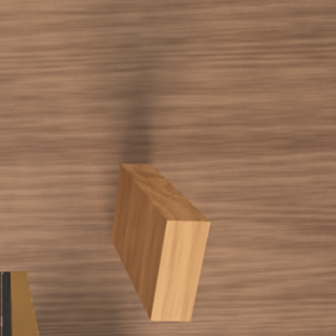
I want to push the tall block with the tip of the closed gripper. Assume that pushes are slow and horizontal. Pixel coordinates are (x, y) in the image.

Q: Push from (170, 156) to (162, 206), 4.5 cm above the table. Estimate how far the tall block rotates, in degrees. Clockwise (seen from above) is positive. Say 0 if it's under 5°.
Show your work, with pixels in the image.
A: In the image, it goes mostly down.
The center of mass is at (150, 232). Projected to the push's height, it's at (156, 241).
The push's line passes through the center of mass.
Pushing down, through the center of mass, slides it with almost no turn.
Answer: 0
